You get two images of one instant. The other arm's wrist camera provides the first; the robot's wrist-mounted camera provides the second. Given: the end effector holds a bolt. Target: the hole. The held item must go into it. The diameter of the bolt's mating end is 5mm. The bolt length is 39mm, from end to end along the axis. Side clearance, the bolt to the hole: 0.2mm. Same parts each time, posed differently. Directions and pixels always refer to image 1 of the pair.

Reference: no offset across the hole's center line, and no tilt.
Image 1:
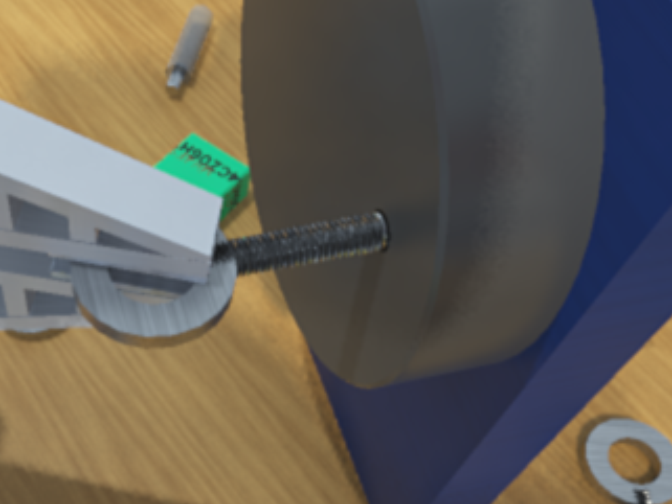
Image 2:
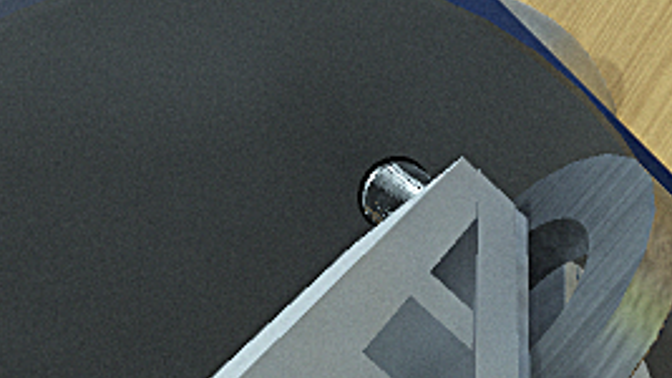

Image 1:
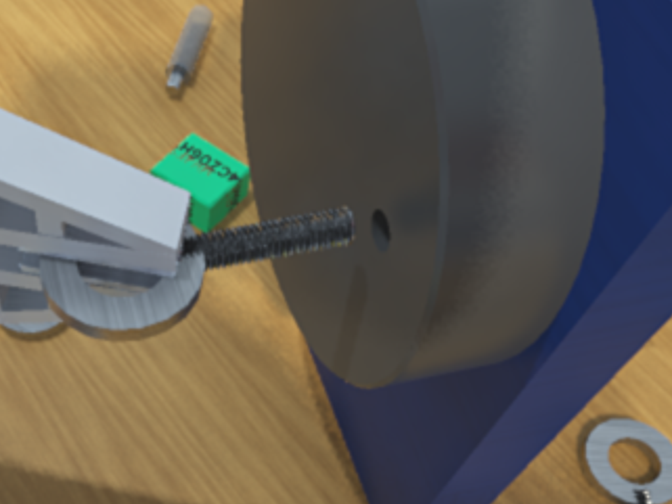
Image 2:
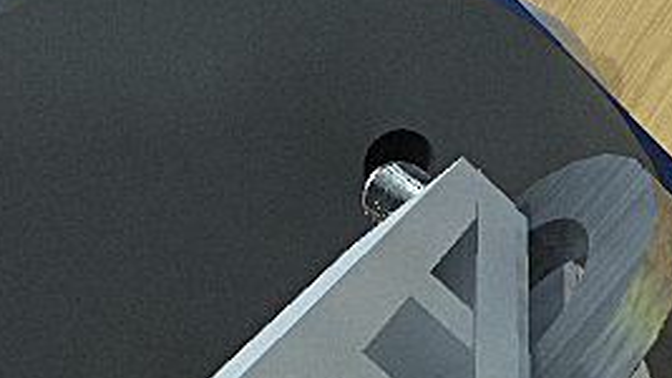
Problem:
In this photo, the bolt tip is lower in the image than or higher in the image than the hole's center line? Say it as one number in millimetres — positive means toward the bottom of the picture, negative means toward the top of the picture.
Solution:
-1.4

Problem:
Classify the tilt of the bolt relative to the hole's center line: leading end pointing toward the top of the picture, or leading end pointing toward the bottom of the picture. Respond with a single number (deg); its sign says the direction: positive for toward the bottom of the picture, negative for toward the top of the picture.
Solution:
0

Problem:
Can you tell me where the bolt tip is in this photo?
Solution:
[348, 225]

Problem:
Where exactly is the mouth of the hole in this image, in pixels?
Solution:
[380, 230]

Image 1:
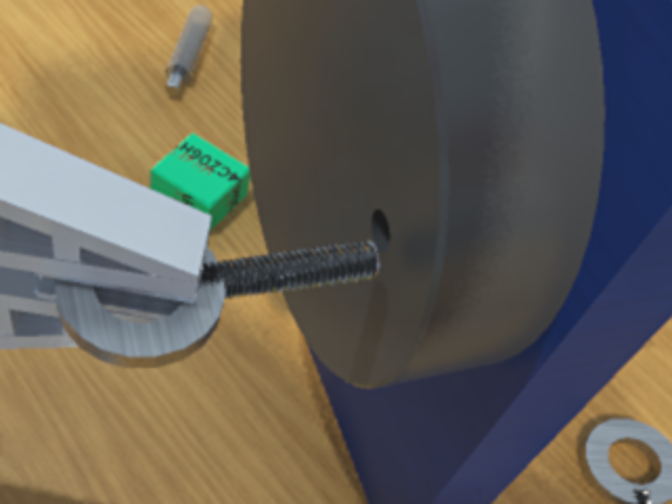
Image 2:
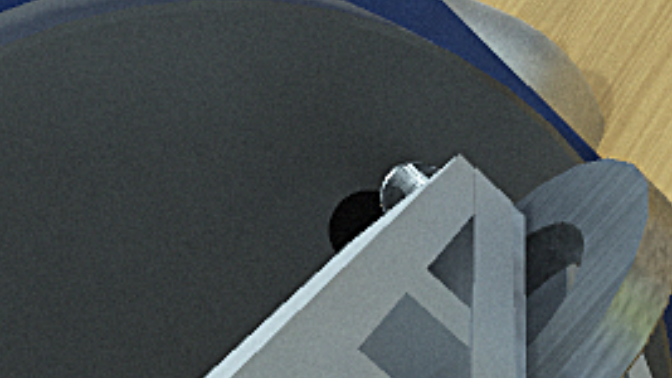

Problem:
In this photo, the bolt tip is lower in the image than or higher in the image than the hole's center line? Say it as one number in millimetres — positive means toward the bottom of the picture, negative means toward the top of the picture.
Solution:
3.3

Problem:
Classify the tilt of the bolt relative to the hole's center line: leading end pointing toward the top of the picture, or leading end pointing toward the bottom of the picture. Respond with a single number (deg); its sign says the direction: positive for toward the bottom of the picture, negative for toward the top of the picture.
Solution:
3

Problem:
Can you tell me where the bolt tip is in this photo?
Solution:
[372, 259]

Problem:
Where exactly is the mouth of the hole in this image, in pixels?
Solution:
[380, 230]

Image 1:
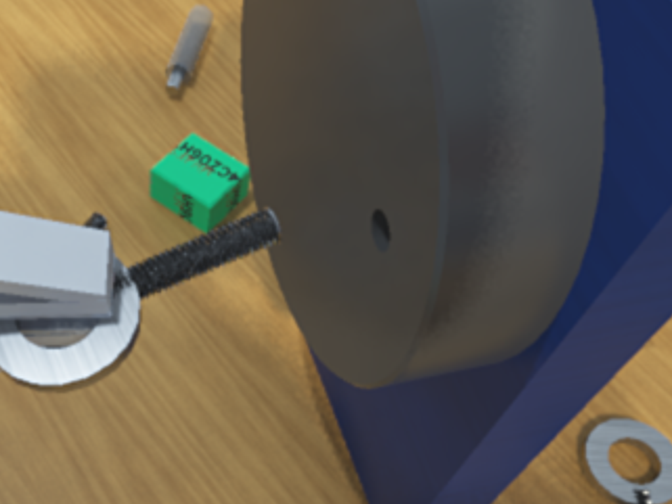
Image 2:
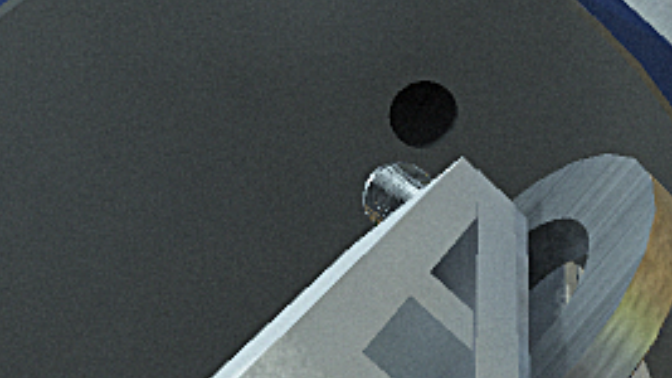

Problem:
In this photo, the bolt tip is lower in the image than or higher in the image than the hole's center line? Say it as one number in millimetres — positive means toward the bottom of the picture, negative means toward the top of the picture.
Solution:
-3.2

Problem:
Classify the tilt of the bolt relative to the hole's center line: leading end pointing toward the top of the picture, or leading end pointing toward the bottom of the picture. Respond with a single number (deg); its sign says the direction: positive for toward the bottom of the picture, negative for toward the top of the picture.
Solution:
-12

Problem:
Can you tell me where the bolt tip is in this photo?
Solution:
[273, 224]

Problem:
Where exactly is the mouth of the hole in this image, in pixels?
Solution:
[380, 230]

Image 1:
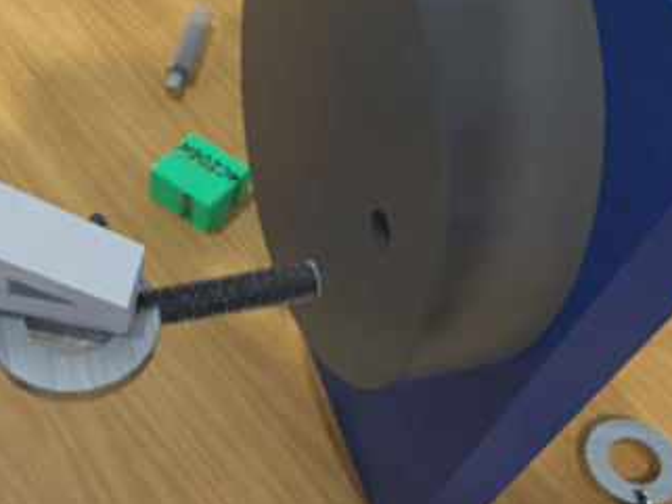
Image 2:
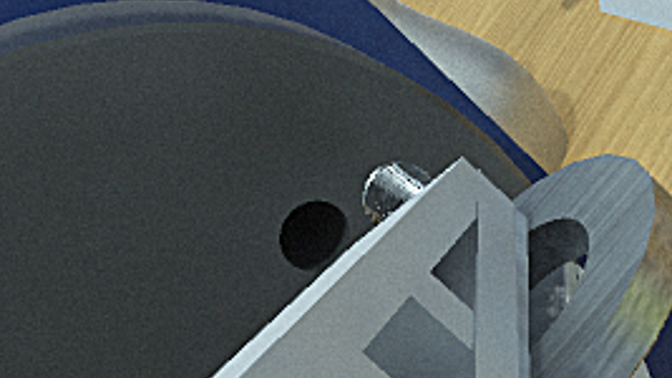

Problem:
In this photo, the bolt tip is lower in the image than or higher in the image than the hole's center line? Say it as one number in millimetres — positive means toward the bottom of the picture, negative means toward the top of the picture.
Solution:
4.4

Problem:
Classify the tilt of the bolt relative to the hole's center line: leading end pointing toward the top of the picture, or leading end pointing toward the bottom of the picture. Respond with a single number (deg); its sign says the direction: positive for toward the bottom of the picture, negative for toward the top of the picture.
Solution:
1

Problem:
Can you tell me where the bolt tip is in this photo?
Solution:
[314, 279]

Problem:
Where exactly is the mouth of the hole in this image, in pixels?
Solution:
[380, 230]
